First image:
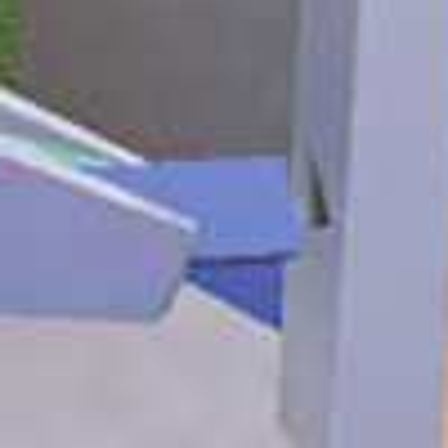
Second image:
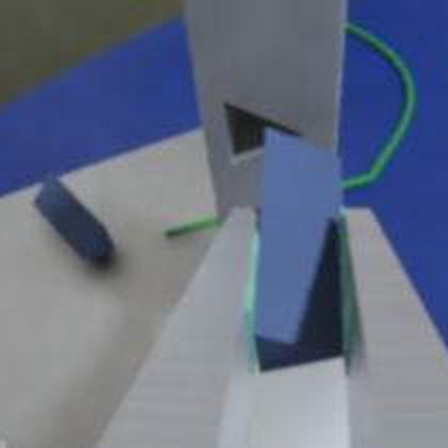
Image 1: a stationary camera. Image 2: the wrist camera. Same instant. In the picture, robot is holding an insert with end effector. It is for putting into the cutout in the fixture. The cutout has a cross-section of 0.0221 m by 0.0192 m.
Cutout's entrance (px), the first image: (310, 194)
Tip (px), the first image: (288, 223)
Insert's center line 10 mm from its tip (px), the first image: (231, 227)
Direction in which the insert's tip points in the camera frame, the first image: [0.98, -0.04, 0.19]
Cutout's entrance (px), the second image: (253, 134)
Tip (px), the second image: (292, 156)
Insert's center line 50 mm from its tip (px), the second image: (287, 355)
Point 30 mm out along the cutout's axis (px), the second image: (244, 235)
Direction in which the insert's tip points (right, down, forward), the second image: [0.01, -0.75, 0.66]
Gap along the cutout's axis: 6.6 mm
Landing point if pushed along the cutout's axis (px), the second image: (292, 137)
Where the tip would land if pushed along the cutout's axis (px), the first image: (326, 221)

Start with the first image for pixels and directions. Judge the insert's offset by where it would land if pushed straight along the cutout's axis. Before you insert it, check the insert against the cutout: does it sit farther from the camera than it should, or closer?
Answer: Closer

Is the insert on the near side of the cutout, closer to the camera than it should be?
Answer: Yes

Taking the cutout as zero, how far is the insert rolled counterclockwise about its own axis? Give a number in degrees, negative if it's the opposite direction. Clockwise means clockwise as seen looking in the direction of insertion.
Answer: 0
